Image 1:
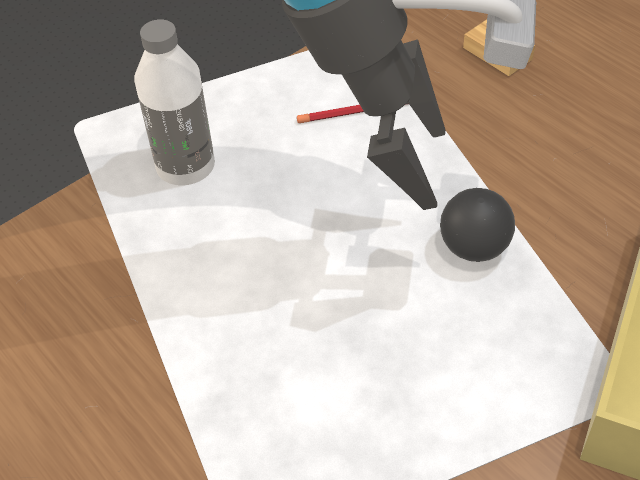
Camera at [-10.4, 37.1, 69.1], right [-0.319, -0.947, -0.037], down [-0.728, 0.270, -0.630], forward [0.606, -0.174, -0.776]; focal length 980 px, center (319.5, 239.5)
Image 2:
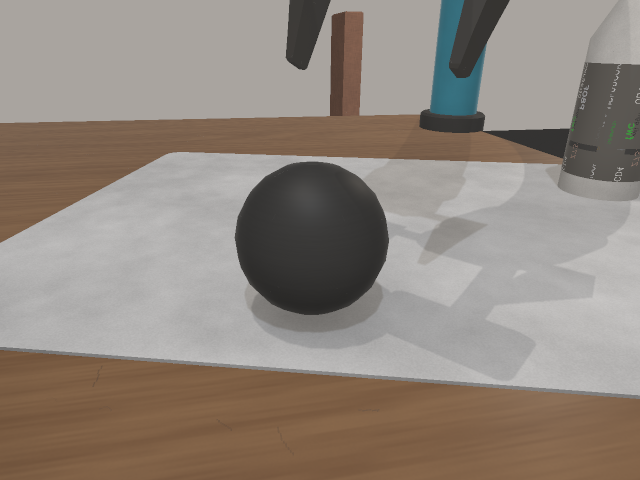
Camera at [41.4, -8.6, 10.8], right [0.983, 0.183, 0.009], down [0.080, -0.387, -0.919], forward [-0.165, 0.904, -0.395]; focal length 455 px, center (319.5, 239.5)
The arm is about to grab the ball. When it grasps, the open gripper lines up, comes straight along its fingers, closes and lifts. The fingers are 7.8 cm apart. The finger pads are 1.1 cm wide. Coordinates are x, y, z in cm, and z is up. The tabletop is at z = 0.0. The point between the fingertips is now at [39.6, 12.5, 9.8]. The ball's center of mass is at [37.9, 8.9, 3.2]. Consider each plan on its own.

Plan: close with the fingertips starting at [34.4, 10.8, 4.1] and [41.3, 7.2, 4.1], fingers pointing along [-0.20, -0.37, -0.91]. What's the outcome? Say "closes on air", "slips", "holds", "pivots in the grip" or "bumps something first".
holds

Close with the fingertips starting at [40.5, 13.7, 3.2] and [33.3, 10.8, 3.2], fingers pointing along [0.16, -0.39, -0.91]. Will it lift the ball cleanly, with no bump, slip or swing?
No

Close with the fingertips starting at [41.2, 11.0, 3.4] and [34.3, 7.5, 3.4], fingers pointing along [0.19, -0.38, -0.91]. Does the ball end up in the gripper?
Yes.

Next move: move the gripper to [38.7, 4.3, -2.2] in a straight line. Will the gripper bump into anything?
Yes

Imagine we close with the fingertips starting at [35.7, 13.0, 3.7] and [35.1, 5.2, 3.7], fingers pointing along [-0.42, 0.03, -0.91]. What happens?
It slips out of the fingers as they lift.

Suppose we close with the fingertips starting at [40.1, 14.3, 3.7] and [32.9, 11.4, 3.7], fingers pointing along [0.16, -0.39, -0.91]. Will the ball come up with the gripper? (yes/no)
no

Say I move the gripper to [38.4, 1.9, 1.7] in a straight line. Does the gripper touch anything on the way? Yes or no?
Yes

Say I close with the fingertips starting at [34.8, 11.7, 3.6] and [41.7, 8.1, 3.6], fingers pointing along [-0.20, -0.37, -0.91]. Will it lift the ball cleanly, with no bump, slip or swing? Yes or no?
Yes

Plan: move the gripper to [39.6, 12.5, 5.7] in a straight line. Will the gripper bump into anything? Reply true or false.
false

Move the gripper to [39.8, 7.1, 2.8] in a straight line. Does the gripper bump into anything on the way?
Yes.

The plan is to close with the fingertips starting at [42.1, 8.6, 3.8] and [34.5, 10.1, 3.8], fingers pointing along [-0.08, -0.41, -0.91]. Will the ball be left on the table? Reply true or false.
false
